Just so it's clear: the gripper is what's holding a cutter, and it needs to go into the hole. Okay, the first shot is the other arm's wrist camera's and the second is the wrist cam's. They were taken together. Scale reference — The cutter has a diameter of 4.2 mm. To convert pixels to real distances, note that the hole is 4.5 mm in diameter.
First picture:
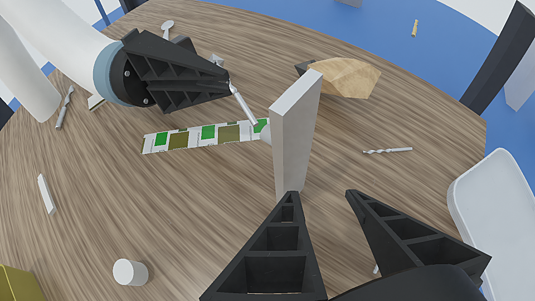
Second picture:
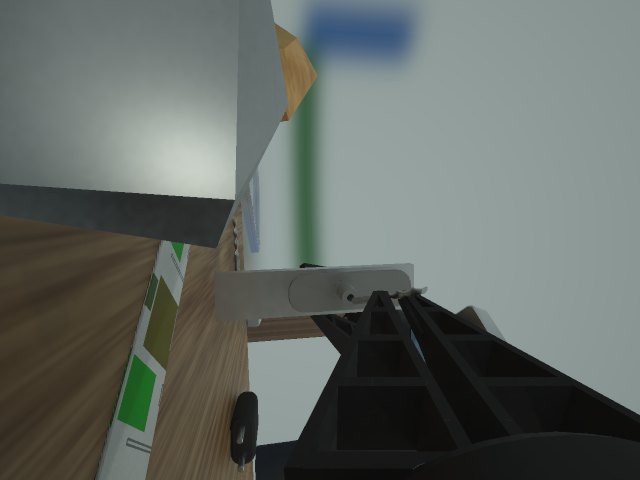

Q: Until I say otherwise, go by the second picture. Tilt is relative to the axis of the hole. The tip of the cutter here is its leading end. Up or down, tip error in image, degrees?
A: Down 20°
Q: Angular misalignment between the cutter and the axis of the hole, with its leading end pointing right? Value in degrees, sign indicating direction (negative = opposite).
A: -14
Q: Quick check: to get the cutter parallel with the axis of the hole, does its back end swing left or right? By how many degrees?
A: 14 deg left
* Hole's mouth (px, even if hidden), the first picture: (264, 131)
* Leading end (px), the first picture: (256, 125)
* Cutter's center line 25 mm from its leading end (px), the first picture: (237, 95)
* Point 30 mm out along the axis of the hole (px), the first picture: (229, 110)
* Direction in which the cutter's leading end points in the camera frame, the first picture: [0.52, 0.82, -0.25]
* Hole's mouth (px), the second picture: (350, 297)
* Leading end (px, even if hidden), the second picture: (354, 301)
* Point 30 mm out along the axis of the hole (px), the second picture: (365, 315)
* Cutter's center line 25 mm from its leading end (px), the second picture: (378, 297)
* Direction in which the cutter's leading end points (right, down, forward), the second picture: [-0.37, 0.25, 0.90]
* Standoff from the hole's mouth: 7 mm
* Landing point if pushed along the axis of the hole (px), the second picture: (351, 297)
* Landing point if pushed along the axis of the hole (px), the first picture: (265, 130)
